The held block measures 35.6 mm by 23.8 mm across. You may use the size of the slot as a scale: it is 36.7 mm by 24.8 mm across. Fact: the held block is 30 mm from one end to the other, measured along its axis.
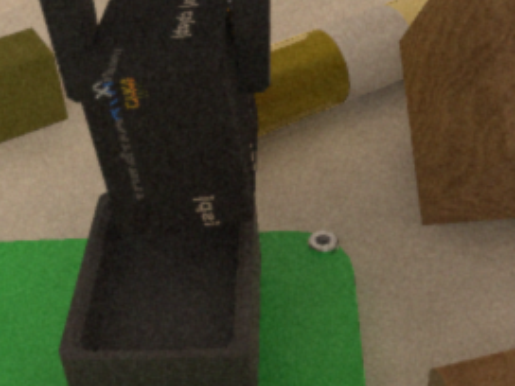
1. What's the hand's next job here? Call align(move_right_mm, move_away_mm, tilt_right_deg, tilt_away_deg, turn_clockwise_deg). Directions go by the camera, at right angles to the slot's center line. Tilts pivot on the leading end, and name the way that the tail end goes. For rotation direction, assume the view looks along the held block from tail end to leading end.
align(-7.7, -16.9, 4, -4, 0)
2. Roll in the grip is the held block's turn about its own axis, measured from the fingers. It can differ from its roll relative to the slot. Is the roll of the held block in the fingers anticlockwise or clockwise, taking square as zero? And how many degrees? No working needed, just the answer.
0°
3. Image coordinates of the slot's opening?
(165, 263)
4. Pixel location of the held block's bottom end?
(193, 169)
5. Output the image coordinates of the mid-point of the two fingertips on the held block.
(171, 86)
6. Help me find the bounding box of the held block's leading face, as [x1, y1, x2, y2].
[116, 113, 259, 236]
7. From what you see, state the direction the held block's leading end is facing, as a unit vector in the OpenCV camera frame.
[0.20, 0.86, 0.48]
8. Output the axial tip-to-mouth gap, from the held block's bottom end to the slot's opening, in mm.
6.4 mm
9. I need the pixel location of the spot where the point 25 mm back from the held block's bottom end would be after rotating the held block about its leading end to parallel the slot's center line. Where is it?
(176, 53)
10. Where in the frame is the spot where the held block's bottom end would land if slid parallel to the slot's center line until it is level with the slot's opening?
(197, 196)
